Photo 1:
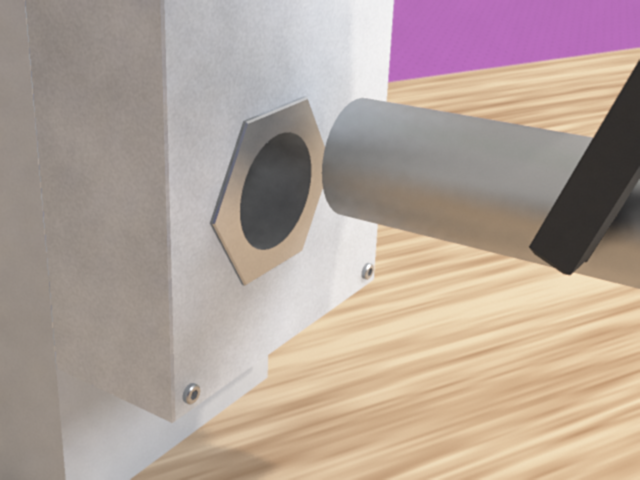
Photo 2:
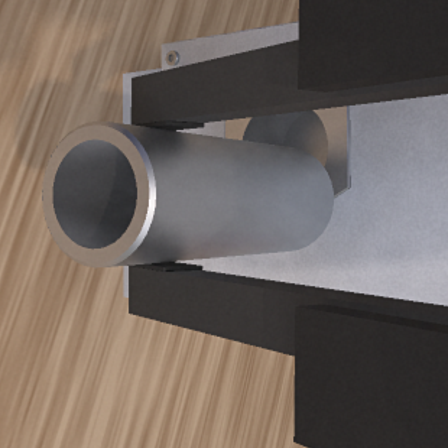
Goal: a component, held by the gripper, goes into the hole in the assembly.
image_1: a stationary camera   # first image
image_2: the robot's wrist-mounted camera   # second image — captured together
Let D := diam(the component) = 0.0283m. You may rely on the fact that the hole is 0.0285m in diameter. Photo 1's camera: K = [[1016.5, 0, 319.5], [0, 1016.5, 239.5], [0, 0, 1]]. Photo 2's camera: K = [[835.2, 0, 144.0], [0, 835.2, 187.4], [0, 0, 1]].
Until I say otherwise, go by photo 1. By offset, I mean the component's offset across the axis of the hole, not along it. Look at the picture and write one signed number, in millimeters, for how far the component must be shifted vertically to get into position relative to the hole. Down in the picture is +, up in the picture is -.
+12.9 mm

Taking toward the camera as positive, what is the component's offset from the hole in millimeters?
-10.1 mm

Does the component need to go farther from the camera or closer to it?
Closer to the camera, by 10.1 mm.

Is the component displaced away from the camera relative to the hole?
Yes

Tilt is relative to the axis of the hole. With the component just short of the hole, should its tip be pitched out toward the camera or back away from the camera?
Out toward the camera

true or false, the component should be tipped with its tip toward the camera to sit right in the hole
true

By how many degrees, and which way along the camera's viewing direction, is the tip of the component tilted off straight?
2° away from the camera

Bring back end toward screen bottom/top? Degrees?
Toward screen bottom, 3°

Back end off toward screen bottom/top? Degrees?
Toward screen top, 3°

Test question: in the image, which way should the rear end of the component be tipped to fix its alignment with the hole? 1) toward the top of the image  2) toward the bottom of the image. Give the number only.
2
